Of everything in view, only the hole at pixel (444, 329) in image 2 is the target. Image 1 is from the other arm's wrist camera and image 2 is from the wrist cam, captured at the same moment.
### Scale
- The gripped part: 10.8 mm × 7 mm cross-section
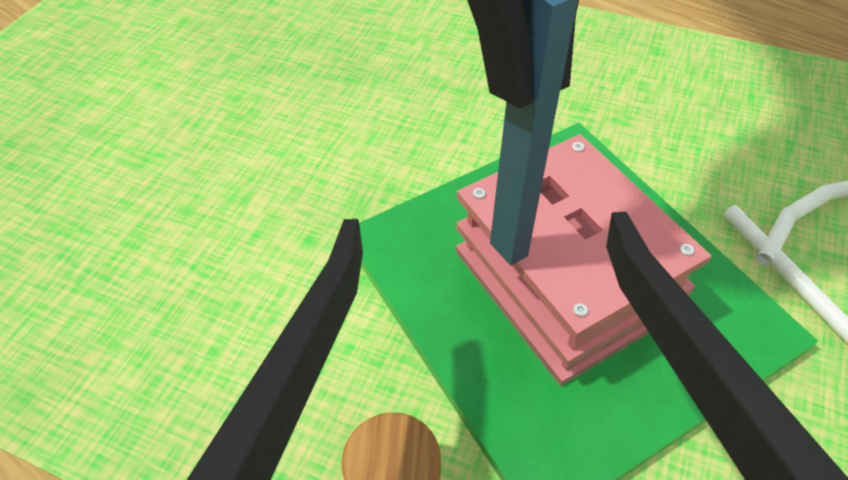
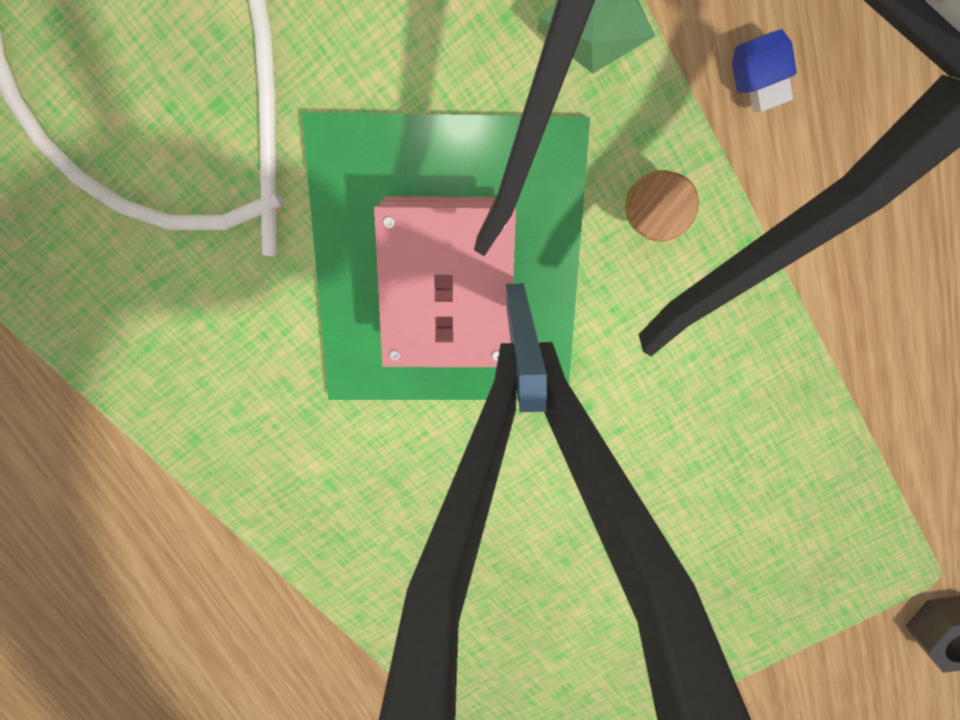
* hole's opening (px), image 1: (551, 190)
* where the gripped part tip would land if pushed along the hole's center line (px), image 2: (514, 294)
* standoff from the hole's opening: 2.9 mm

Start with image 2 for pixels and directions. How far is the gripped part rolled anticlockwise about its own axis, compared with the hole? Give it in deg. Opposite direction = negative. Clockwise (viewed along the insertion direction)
3
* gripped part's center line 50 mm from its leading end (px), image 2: (523, 340)
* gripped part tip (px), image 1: (508, 249)
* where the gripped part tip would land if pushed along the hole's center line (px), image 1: (508, 255)
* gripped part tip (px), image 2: (515, 296)

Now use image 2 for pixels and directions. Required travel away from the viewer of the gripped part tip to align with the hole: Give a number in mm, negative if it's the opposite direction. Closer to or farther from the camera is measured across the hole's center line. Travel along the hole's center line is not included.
12.5

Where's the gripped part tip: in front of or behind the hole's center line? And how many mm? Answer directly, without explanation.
in front, 12.5 mm

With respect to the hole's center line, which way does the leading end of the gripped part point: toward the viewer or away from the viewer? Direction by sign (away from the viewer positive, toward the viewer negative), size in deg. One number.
0
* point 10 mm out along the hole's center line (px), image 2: (443, 337)
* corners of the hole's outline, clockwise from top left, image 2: (434, 316), (453, 316), (453, 342), (435, 342)

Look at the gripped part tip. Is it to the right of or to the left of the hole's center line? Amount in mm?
right, 29.9 mm

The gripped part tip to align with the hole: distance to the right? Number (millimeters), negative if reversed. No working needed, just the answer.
-29.9
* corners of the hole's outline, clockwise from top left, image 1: (532, 184), (549, 175), (570, 196), (552, 205)
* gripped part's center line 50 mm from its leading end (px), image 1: (527, 129)
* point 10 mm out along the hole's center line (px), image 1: (554, 169)
